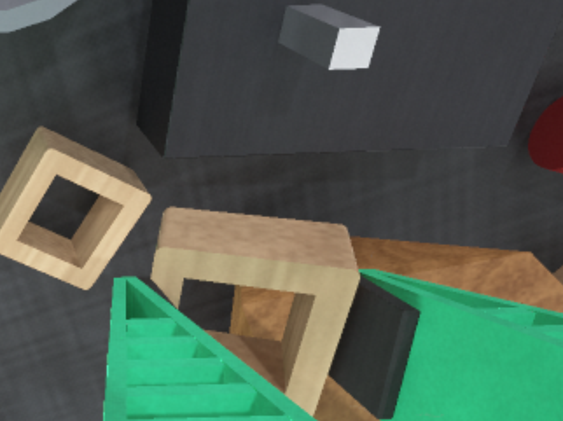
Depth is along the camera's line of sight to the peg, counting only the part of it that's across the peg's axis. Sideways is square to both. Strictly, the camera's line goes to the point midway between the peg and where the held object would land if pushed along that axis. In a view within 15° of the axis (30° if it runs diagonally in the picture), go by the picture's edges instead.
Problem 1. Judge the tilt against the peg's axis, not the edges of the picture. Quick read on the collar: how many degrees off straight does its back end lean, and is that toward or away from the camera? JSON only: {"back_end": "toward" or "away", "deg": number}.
{"back_end": "toward", "deg": 16}
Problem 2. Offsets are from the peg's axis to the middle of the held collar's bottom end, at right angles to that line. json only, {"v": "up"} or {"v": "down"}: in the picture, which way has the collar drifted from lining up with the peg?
{"v": "down"}
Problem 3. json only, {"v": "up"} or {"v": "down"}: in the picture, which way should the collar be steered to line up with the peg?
{"v": "up"}
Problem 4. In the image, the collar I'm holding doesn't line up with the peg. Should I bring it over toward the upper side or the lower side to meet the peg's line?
upper
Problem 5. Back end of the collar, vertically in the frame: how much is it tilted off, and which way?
12°, down
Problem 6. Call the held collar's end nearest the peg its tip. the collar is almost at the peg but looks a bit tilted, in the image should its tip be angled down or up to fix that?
its tip should be angled down.
